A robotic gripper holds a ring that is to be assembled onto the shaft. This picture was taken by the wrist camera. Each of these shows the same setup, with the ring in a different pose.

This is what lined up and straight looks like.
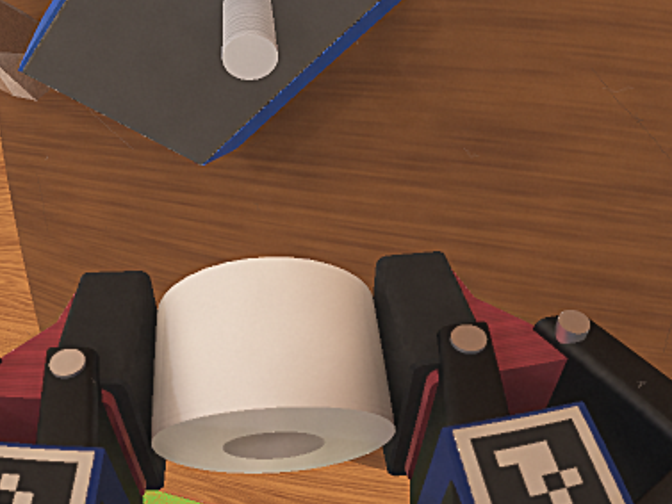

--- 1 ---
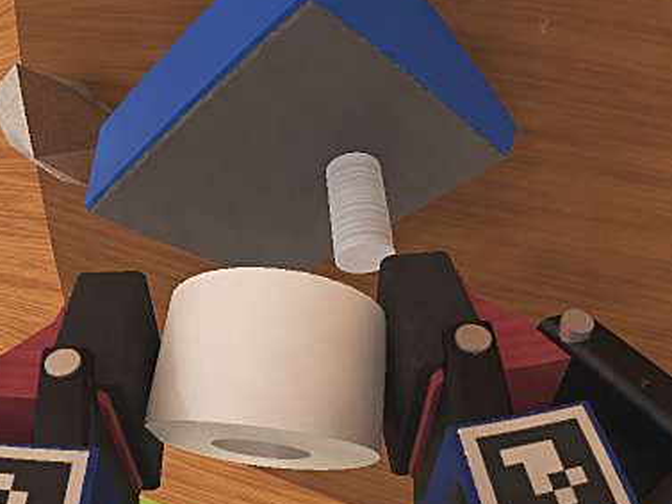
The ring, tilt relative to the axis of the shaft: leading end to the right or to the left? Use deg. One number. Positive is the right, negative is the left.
8

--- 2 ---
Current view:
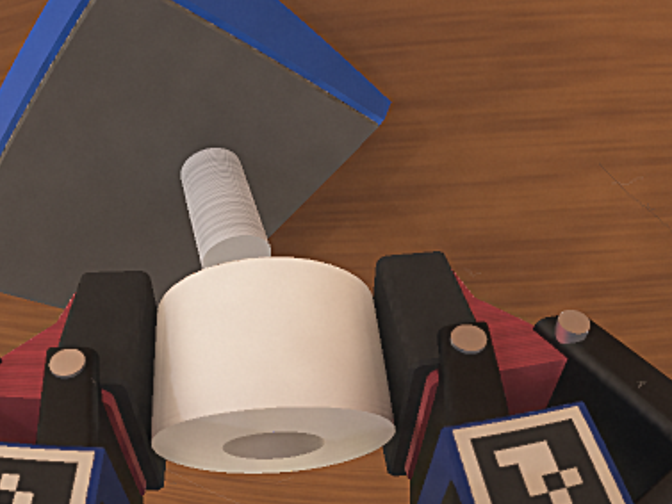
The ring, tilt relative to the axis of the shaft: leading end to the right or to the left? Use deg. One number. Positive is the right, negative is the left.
12
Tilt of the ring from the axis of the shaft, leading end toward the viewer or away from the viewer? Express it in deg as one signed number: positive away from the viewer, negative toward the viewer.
-2

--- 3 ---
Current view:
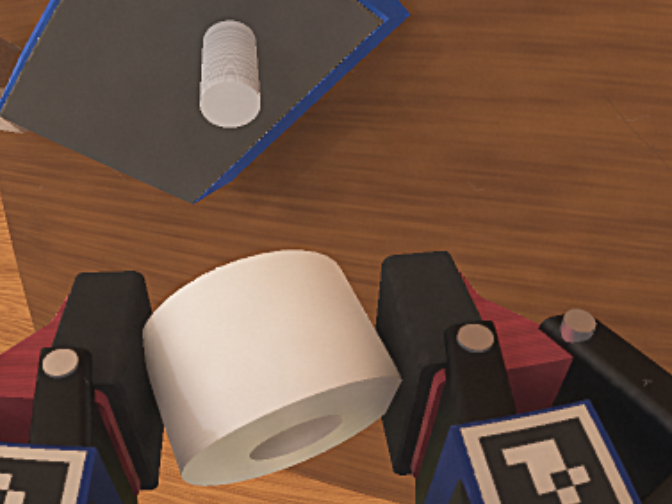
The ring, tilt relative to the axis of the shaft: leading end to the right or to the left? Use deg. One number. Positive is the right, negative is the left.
-19
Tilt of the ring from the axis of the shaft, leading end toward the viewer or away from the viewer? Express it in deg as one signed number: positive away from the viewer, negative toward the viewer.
0

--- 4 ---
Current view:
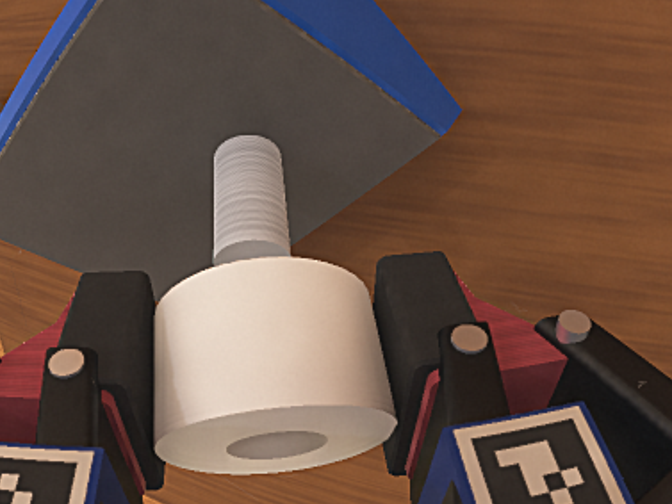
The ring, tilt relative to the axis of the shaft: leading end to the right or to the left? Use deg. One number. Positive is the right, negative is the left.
-3
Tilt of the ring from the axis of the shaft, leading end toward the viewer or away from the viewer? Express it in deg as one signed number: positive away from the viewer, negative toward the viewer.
0

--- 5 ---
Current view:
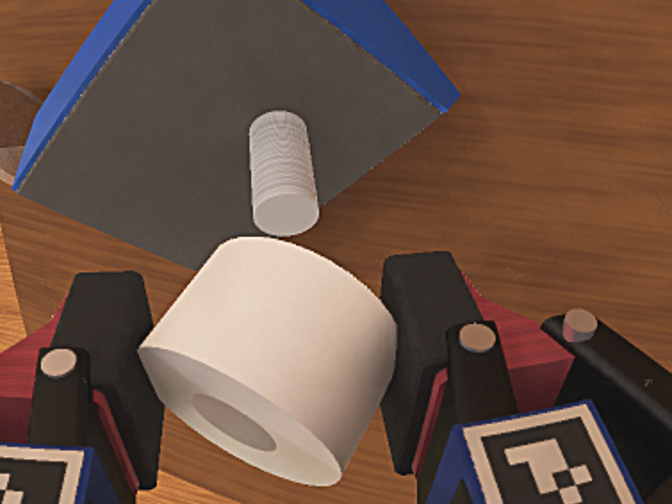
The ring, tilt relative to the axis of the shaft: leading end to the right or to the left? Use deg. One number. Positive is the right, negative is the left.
32
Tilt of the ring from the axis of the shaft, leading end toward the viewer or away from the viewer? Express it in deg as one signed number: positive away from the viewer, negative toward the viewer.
5
